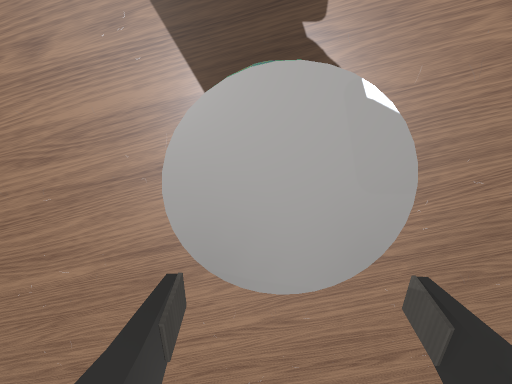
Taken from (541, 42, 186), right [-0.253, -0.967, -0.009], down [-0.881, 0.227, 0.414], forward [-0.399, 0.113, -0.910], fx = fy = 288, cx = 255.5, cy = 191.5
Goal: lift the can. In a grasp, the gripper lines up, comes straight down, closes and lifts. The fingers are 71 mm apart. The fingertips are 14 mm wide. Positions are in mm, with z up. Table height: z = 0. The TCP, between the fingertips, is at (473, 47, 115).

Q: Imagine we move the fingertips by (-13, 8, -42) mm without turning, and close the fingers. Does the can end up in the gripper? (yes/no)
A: no
